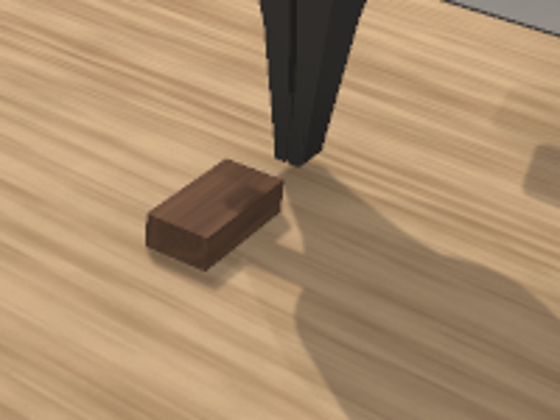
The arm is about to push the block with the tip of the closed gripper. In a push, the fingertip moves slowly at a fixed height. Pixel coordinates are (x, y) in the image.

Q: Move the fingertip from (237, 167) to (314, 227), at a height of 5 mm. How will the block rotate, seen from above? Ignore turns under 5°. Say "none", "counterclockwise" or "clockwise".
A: clockwise
